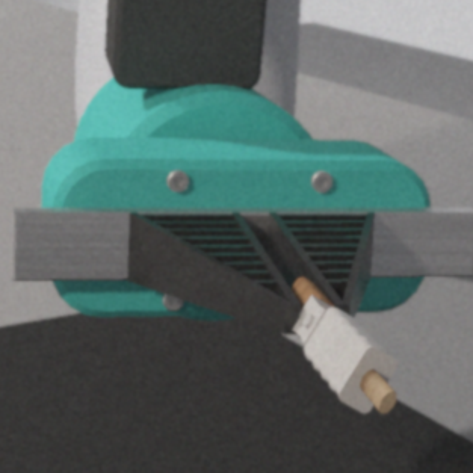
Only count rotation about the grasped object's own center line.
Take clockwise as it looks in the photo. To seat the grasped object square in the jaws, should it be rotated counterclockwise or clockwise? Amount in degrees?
Counterclockwise, 30°
